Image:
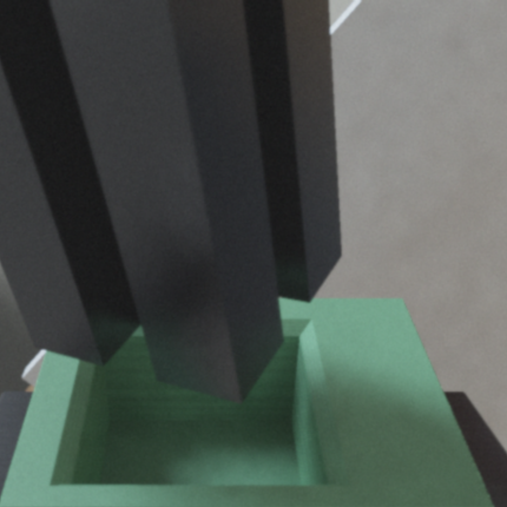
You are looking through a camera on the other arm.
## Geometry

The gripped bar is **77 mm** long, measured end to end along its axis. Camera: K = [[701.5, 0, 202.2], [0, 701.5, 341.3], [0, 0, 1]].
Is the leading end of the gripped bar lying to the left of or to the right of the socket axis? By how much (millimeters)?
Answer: left, 1.0 mm
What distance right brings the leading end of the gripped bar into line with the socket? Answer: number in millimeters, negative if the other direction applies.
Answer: 1.0
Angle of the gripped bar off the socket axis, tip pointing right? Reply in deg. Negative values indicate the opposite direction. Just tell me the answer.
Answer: 10
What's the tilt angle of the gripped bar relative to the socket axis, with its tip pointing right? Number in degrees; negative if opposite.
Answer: 10
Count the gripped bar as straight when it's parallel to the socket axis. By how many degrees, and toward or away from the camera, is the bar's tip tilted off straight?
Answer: 3 degrees, away from the camera.
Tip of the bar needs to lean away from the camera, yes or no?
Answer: No
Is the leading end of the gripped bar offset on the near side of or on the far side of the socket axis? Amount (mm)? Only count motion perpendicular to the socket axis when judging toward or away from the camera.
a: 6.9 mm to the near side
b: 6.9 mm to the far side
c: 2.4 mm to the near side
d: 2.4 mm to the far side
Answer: d
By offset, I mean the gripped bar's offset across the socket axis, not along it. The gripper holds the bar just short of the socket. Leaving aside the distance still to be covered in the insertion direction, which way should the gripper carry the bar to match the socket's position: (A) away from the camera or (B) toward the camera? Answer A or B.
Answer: B
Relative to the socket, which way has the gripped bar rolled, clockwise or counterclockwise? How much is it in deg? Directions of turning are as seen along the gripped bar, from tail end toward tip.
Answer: clockwise, 30°
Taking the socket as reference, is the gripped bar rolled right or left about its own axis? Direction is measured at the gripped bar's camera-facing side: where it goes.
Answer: left
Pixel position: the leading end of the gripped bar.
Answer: (192, 300)
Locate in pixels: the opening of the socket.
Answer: (200, 390)
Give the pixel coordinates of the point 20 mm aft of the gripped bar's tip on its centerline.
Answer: (161, 159)
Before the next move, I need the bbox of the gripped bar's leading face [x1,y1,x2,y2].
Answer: [35, 228, 342, 403]
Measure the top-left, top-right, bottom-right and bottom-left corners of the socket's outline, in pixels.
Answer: (100, 325), (300, 325), (330, 473), (68, 473)
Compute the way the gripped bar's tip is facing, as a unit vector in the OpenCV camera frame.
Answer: [0.17, 0.77, 0.62]
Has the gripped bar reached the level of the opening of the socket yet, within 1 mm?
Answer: no
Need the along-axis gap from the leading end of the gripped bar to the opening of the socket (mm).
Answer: 13.2 mm
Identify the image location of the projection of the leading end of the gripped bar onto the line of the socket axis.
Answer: (199, 310)
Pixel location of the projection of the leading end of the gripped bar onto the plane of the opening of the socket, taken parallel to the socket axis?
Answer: (193, 379)
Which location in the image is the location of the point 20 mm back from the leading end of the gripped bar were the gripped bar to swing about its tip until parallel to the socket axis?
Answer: (190, 153)
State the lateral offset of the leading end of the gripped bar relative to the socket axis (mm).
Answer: 2.6 mm
